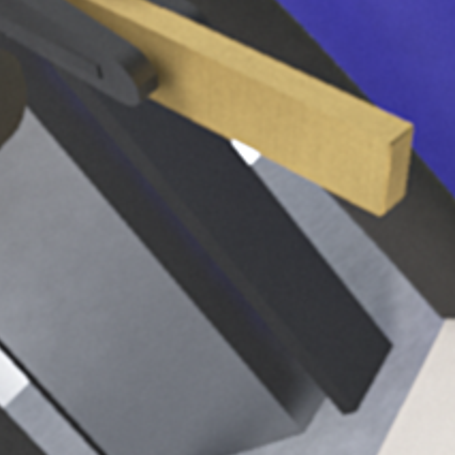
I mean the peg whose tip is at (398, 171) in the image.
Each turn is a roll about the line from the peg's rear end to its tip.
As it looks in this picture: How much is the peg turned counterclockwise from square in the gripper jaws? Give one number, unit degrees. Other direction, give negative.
-14
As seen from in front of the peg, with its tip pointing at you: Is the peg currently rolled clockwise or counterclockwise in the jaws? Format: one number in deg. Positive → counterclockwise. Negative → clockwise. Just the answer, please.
-14
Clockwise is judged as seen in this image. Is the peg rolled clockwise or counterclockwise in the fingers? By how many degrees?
14 deg clockwise
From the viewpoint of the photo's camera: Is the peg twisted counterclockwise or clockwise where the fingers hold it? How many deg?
14 deg clockwise
